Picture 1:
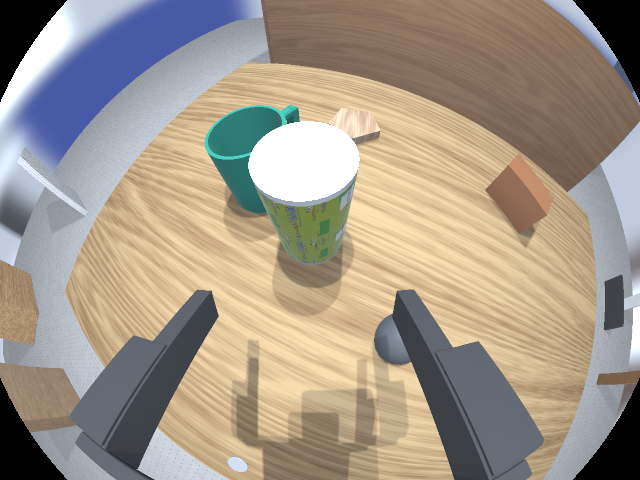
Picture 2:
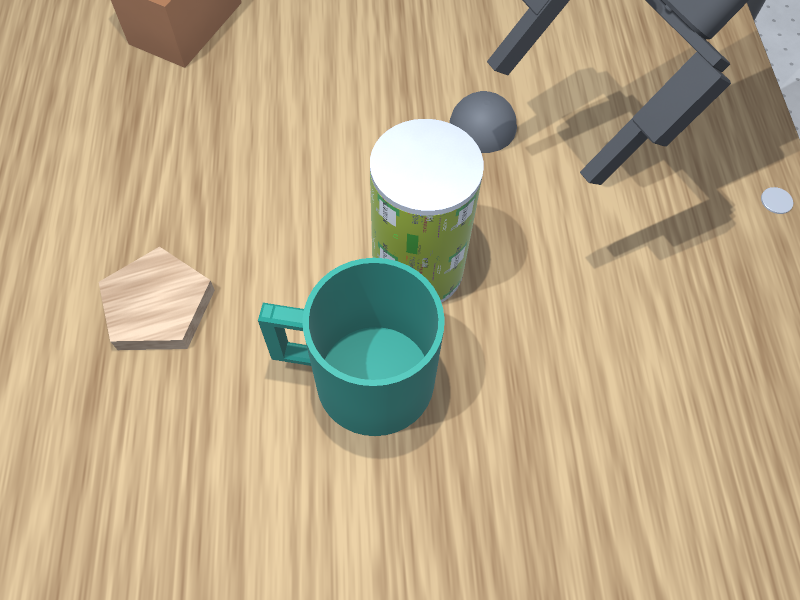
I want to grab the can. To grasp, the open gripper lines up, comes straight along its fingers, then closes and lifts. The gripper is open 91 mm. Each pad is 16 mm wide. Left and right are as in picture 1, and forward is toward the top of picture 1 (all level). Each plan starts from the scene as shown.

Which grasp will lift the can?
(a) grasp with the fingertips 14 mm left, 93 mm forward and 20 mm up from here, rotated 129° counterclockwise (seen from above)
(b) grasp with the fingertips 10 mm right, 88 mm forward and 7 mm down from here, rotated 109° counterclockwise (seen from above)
(b)
